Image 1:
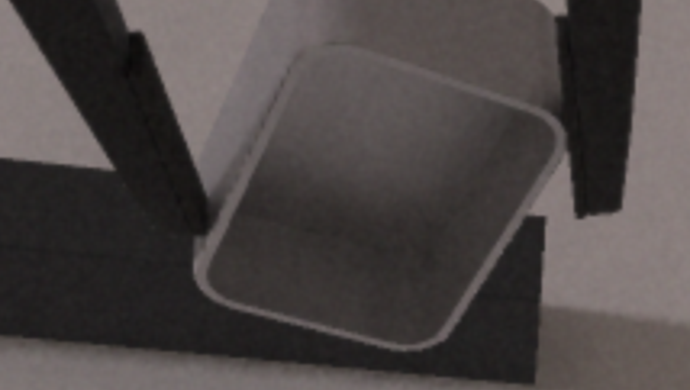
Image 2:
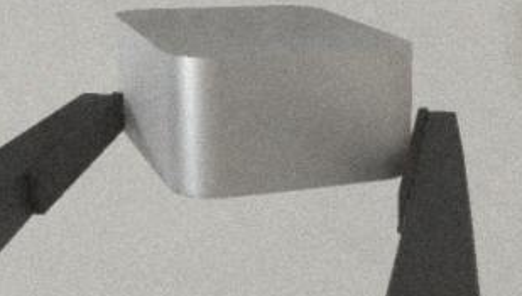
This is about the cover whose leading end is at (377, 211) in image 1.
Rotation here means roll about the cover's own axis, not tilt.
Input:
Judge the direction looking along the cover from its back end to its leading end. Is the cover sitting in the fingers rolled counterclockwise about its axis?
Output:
Yes
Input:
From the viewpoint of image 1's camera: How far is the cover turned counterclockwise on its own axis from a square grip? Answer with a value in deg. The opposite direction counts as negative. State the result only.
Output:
-29
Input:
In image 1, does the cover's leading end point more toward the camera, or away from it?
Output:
Toward
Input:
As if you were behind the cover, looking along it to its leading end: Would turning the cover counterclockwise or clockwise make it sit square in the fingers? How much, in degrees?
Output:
Clockwise, 29 deg
